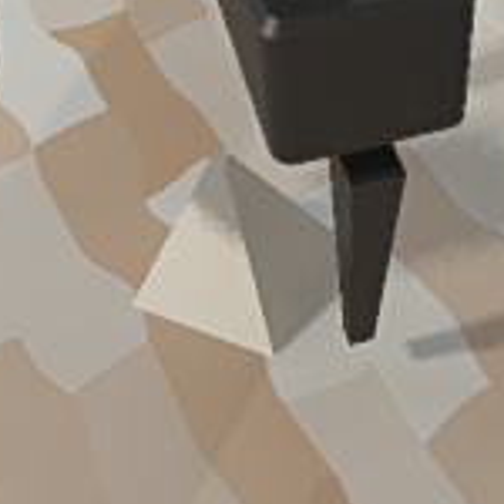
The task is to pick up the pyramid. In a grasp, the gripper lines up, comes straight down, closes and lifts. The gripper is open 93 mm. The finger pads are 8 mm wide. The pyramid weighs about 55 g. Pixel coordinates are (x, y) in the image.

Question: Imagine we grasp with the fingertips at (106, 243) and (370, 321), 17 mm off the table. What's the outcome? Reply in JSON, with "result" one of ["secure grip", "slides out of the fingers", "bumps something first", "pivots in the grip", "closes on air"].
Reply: {"result": "secure grip"}
